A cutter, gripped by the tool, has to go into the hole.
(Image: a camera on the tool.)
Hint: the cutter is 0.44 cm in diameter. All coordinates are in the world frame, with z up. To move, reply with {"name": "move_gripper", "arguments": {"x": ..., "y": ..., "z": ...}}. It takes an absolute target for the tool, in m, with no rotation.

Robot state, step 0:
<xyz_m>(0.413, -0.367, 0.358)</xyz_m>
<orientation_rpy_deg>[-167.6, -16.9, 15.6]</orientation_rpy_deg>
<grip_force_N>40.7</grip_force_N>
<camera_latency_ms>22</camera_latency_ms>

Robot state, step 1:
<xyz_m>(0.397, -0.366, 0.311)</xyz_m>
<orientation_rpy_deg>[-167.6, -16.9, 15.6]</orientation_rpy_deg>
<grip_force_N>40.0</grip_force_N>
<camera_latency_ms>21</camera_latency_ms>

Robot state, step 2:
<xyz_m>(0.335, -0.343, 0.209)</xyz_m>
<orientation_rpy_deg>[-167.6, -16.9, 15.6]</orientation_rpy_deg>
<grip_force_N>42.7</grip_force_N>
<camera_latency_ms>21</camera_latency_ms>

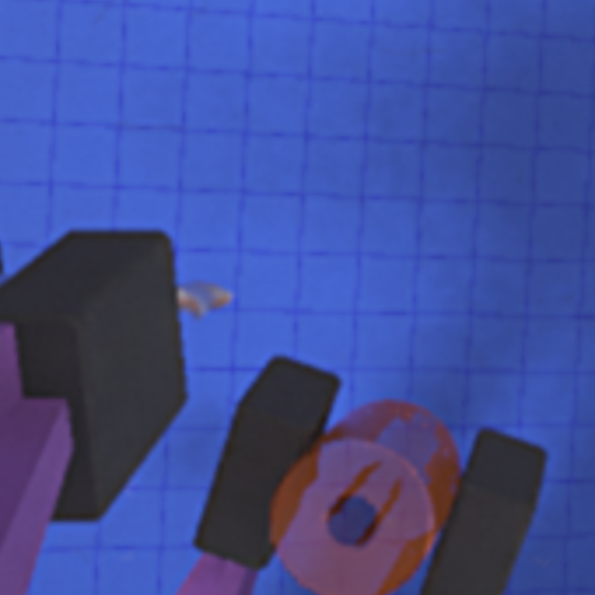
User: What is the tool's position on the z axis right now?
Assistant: 0.209
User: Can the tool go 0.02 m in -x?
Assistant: {"name": "move_gripper", "arguments": {"x": 0.315, "y": -0.343, "z": 0.209}}
